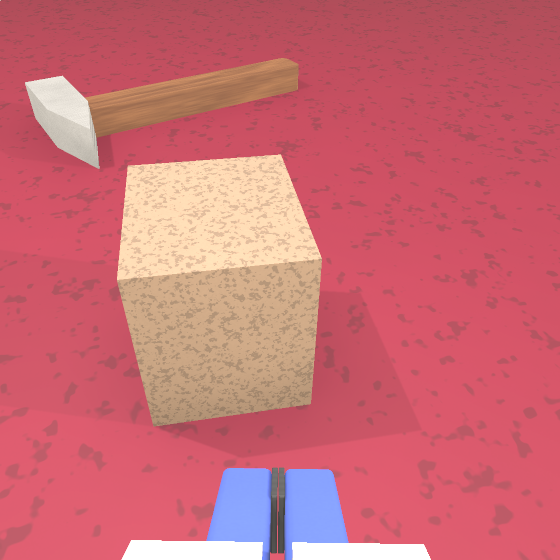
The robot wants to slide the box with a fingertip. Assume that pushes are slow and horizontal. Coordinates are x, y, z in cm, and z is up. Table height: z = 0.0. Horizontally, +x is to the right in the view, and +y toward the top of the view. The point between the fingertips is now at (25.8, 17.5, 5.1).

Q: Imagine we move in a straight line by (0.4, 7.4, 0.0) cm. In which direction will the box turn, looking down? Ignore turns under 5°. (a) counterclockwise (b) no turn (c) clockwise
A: a

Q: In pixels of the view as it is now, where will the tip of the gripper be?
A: (289, 294)

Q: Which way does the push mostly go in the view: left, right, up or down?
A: up

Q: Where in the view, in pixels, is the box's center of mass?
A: (219, 285)
